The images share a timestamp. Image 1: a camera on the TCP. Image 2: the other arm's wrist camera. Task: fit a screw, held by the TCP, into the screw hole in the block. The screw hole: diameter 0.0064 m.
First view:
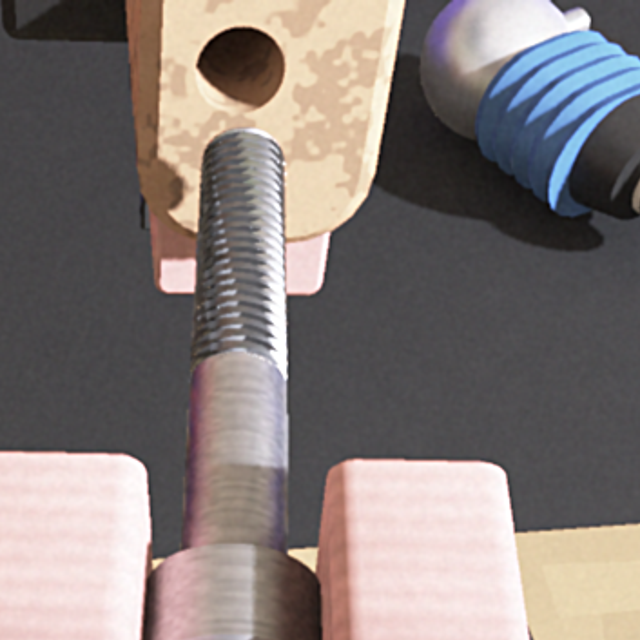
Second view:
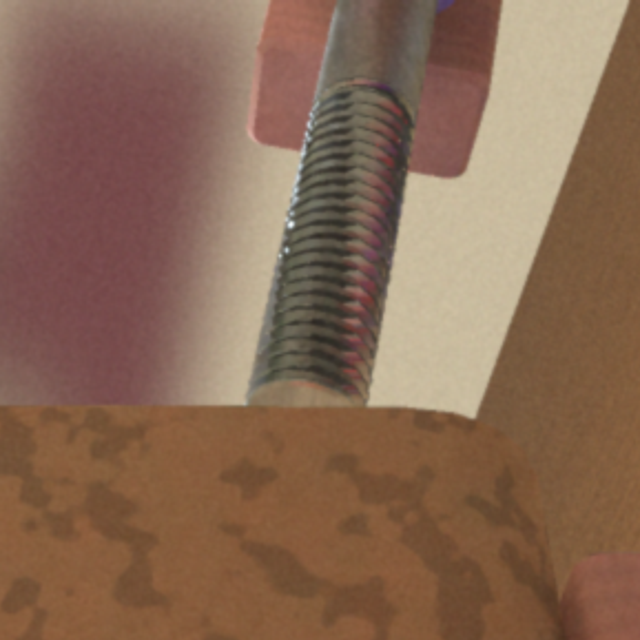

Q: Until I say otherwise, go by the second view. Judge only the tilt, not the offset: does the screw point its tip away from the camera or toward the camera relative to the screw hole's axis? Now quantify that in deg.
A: 5 degrees away

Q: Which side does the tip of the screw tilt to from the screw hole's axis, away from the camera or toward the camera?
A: Away

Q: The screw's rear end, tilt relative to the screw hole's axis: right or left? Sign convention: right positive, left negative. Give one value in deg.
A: 11

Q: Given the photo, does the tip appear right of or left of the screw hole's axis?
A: Right
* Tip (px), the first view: (243, 159)
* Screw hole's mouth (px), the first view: (240, 70)
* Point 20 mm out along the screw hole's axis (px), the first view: (273, 217)
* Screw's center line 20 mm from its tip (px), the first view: (238, 371)
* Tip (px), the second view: (302, 422)
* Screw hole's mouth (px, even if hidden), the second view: (207, 489)
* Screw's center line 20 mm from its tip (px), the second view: (360, 135)
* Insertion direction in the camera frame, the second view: [-0.01, 0.81, -0.59]
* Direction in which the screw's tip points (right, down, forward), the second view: [-0.20, 0.85, -0.49]
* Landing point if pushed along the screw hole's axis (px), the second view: (305, 491)
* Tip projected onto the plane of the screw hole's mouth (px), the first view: (237, 131)

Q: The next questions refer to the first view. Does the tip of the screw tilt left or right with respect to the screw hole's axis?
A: Right

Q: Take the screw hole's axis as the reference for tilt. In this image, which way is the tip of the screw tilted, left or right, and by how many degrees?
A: Right, 8 degrees
